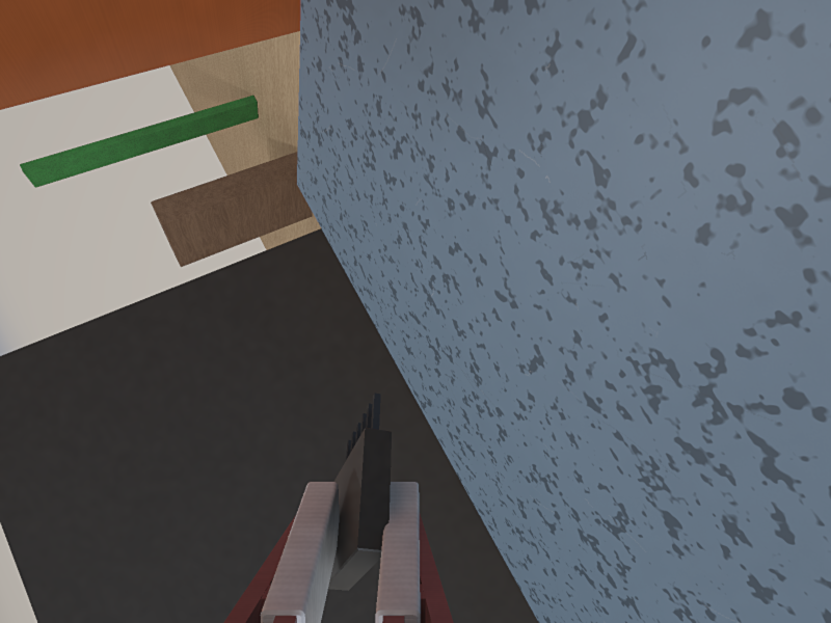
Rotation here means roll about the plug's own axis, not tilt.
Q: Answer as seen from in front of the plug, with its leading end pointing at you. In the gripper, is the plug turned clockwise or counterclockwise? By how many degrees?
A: 19° counterclockwise

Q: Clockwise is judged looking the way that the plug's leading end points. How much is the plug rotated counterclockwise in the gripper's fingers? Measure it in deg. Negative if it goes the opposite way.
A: -19

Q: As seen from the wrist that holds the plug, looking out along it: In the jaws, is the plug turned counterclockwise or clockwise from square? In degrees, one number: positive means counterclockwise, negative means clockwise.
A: -19

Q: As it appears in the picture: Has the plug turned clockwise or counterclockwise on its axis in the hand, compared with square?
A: Clockwise
